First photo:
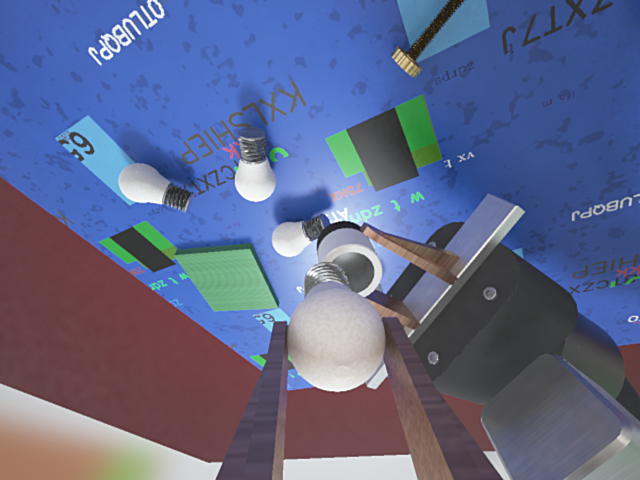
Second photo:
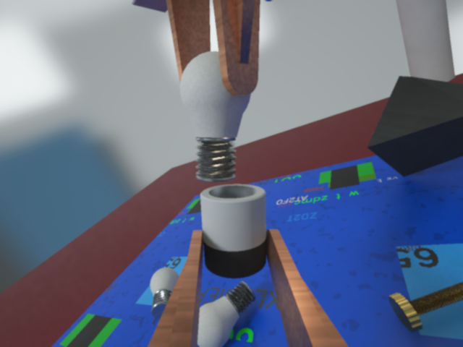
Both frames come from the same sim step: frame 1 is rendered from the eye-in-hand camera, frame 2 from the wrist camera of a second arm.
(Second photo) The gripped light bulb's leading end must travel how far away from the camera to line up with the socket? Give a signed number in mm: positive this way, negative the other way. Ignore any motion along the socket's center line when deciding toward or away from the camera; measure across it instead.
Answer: -6.7

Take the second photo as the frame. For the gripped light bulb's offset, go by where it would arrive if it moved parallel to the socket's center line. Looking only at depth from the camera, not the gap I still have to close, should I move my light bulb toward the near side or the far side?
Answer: Toward the near side.

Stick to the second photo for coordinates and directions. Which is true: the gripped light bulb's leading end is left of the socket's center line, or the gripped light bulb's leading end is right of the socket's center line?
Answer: left

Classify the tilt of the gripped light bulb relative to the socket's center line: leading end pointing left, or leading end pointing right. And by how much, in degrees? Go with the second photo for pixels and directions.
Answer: left, 3°

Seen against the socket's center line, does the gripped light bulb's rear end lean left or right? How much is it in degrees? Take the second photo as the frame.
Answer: right, 3°

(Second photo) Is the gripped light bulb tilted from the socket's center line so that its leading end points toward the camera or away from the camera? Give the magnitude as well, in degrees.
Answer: 0°
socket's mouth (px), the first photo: (351, 273)
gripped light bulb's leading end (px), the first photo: (325, 281)
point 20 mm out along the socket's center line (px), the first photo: (361, 308)
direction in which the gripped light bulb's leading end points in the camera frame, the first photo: [-0.07, -0.33, 0.94]
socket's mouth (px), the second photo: (232, 191)
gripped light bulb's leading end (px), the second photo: (215, 178)
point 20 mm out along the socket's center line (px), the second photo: (230, 127)
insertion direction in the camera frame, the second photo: [0.03, 0.98, 0.19]
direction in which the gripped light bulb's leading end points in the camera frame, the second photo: [-0.01, 0.98, 0.18]
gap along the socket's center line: 3.2 mm
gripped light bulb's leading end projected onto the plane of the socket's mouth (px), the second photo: (216, 187)
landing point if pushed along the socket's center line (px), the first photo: (324, 276)

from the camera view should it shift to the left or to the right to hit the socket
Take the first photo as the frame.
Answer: to the right

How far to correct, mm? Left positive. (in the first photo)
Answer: -8.6 mm

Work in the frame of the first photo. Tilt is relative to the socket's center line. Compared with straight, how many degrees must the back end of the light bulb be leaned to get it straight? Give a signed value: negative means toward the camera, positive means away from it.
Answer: +2°

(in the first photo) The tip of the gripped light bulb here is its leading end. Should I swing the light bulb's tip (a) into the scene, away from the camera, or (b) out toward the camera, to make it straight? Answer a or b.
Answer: b
